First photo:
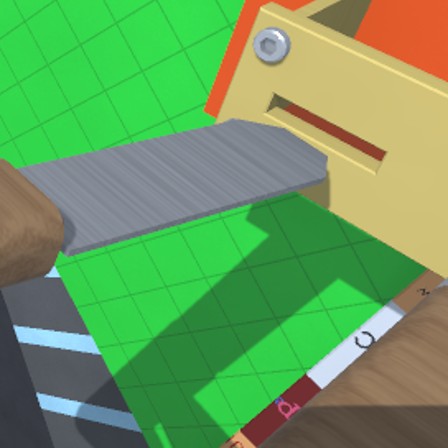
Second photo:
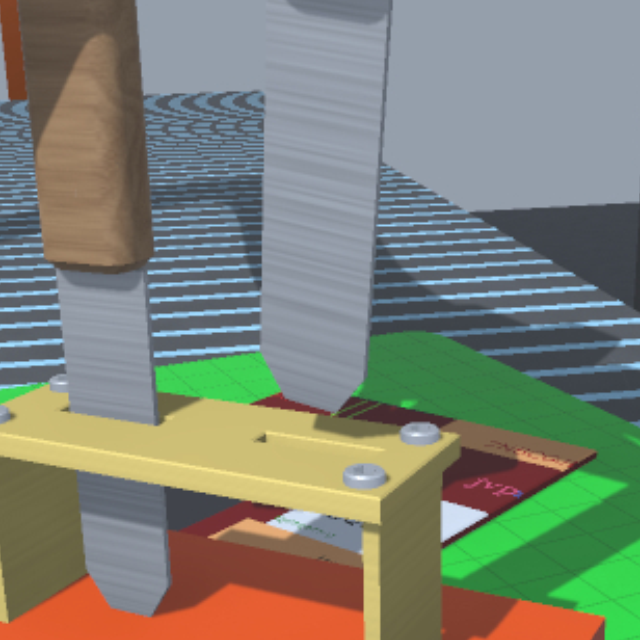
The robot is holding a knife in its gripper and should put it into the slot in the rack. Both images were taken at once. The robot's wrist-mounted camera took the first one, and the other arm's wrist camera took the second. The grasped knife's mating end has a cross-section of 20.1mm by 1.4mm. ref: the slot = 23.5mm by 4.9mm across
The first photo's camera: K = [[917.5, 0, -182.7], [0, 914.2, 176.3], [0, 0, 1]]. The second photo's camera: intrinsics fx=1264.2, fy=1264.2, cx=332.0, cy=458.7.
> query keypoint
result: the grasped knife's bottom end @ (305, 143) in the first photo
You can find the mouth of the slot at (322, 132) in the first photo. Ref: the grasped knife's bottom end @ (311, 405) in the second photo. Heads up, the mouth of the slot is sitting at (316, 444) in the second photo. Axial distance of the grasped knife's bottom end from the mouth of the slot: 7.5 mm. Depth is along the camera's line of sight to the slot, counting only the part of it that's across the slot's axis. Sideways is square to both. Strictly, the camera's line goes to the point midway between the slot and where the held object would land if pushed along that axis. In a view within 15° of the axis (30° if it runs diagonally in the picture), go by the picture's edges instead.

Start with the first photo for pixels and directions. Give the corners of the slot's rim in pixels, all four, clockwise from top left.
(273, 94), (385, 153), (374, 172), (264, 113)

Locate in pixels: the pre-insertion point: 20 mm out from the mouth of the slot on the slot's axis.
(265, 168)

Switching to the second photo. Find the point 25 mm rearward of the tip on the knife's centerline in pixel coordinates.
(316, 272)

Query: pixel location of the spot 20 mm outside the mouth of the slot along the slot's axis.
(313, 335)

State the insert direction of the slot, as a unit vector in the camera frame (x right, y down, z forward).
[0.02, 0.94, 0.35]

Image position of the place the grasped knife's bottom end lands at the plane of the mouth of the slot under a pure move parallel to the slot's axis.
(312, 445)

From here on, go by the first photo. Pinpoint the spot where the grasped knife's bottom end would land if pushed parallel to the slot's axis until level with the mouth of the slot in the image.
(325, 130)

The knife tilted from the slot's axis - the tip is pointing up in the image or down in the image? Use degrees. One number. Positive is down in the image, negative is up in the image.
11

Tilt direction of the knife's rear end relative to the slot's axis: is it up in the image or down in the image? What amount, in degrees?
up, 11°

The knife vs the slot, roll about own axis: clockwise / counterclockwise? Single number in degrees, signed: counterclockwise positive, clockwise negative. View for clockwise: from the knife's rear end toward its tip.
0
